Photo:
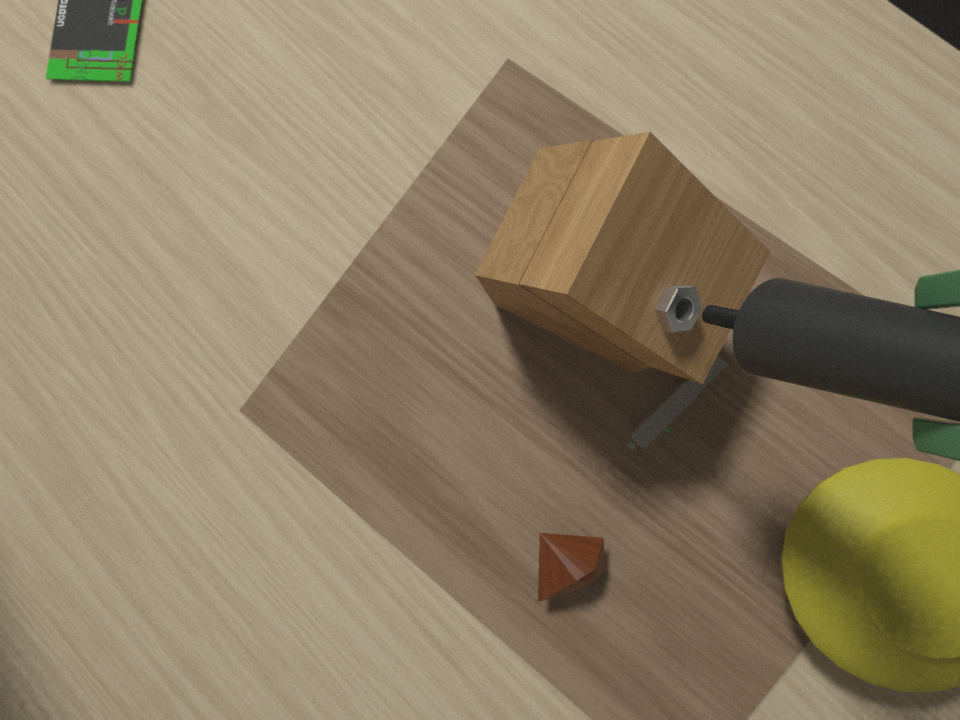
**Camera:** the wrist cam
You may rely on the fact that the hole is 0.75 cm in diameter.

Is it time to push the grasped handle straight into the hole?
Not yet. Swing the grasped handle's rear end 5 deg away from the viewer, pivoting on its tip. Move the grasped handle 6.0 mm toward the viewer. Then push it straight in.
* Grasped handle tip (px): (708, 313)
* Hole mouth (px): (684, 310)
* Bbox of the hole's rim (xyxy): [676, 298, 693, 321]
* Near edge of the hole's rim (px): (676, 308)
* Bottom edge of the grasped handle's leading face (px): (705, 322)
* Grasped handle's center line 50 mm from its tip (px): (866, 349)
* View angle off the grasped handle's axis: 46 deg
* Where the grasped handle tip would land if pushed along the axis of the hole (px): (697, 311)
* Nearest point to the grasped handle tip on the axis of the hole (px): (695, 312)
